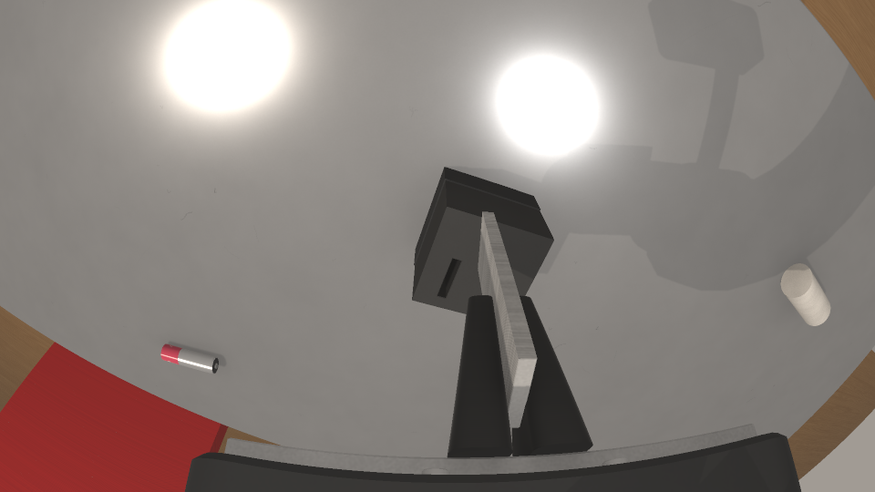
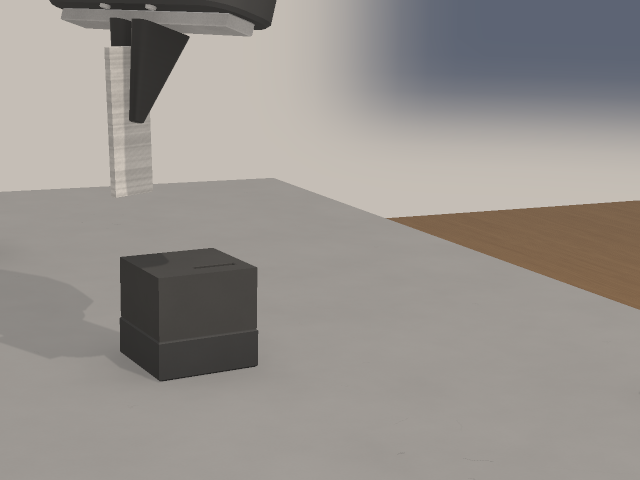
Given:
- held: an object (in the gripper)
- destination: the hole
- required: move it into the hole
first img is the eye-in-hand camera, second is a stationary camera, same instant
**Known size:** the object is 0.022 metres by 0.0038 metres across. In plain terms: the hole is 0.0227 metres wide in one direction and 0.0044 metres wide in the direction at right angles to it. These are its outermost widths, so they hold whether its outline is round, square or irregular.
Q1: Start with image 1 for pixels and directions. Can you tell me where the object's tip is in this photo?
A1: [485, 241]
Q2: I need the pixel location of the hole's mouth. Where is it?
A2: [449, 279]
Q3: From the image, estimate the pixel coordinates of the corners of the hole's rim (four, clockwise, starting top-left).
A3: [452, 258], [461, 261], [445, 298], [437, 296]
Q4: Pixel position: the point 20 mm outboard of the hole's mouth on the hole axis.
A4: [450, 304]
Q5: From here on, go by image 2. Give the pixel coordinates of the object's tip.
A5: [132, 194]
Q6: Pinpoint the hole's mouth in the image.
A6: [214, 265]
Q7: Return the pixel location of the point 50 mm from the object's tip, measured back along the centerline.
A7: [127, 88]
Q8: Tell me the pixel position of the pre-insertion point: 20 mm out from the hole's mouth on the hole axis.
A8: [214, 226]
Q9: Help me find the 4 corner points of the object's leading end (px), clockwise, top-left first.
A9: [111, 197], [148, 191], [153, 191], [116, 198]
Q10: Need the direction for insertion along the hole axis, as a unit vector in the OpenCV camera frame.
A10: [-0.02, 0.98, 0.20]
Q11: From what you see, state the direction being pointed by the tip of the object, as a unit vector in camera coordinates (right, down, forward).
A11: [0.01, 0.98, 0.21]
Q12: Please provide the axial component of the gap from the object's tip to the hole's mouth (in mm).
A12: 40 mm
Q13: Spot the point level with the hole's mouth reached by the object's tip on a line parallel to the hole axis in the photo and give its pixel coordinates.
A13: [133, 275]
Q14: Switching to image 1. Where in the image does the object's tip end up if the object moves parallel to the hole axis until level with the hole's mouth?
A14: [476, 195]
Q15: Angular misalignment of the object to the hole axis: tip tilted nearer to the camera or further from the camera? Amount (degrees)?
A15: Further, 1°
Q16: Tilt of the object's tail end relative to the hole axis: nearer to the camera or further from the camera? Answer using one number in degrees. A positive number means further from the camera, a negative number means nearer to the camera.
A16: -1
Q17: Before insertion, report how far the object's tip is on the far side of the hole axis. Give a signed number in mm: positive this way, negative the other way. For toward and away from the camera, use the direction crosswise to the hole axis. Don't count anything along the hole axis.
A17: -41
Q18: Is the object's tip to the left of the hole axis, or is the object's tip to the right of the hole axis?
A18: Right
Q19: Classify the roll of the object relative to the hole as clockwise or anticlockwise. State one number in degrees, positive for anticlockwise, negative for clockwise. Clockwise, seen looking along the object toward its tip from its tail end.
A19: 17
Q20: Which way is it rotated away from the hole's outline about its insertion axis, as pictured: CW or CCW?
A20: CCW
